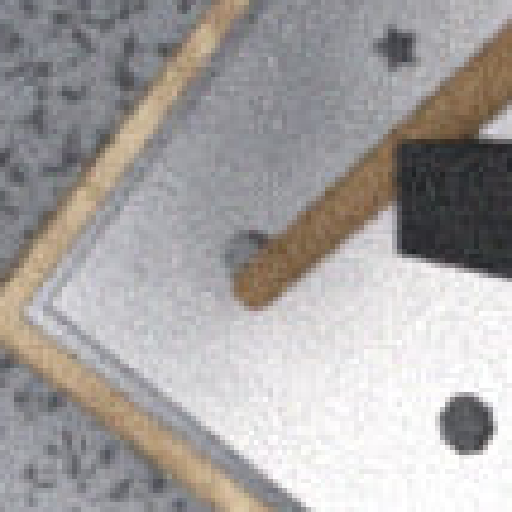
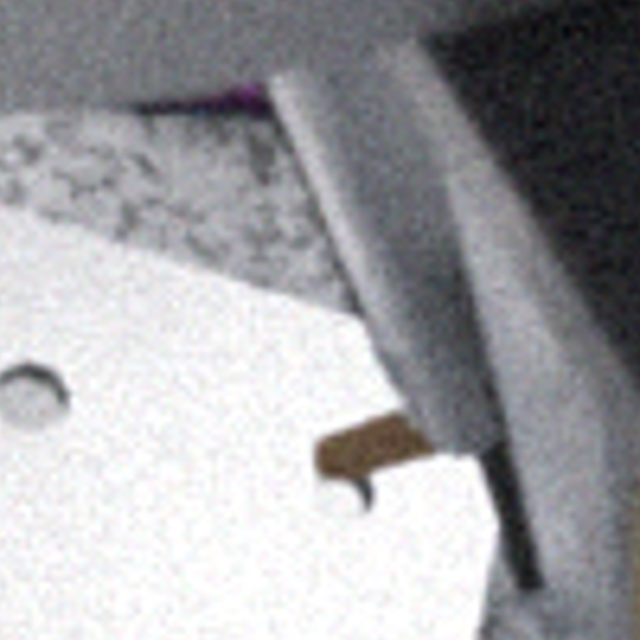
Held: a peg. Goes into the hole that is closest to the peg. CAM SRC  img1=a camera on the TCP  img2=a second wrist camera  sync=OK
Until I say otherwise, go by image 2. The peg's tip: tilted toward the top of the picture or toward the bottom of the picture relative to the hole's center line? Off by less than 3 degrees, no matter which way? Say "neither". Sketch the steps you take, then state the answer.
Tip at [335, 456]
20 mm back along its center line: [397, 438]
If it were straight, that would be at [396, 372]
The difference has a component of 61.5 px toward the bottom of the picture
At about 11.6 px/mm, that's 61.5 / 11.6 = 5.3 mm
Its rear end leans asin(5.3 / 20) = 15° that way, so its tip points toward the top of the picture
Final answer: up

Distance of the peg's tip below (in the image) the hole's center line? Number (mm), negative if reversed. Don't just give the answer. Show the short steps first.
Tip at [335, 456], hole at [346, 492]
Gap along the axis ≈ 0.8 mm
Pushed straight in, it lands at [333, 459]
Its miss has a component of 30.1 px toward the top of the picture
Scale that way ≈ 10.65 px/mm
Offset = 30.1 / 10.65 = 2.8 mm
Final answer: -2.8

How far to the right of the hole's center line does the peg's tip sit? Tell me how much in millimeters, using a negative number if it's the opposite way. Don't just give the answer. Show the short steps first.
Tip at [335, 456], hole at [346, 492]
Gap along the axis ≈ 0.8 mm
Pushed straight in, it lands at [333, 459]
Its miss has a component of 14.7 px left
Scale that way ≈ 11.26 px/mm
Offset = 14.7 / 11.26 = 1.3 mm
Final answer: -1.3
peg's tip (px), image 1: [253, 288]
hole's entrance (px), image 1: [252, 258]
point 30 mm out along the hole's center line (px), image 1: [352, 228]
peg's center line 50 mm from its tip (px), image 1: [491, 80]
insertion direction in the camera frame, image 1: [-0.20, 0.22, 0.96]
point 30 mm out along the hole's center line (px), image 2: [443, 364]
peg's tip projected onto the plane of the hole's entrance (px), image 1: [251, 289]

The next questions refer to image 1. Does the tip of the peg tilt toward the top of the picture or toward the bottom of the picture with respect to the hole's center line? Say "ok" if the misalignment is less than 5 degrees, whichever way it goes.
down

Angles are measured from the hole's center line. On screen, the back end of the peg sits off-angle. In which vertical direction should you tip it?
Down

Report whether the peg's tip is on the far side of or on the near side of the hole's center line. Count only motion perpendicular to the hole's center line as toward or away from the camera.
near side

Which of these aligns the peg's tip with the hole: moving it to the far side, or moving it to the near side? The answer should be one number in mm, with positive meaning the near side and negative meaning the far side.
-0.9
